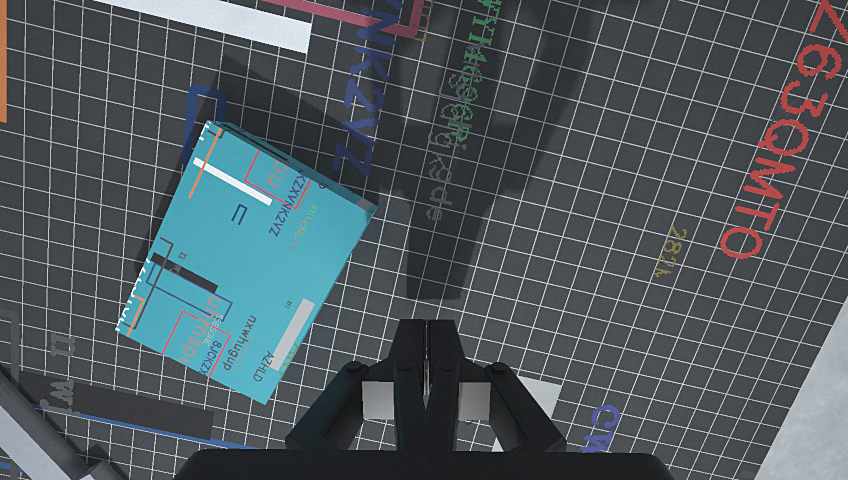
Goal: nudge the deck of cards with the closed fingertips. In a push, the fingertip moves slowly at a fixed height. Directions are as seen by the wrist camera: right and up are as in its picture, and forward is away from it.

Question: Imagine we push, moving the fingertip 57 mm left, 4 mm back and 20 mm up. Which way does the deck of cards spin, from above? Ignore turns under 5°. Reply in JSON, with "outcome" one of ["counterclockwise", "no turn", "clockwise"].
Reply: {"outcome": "no turn"}

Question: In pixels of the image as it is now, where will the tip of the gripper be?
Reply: [275, 282]
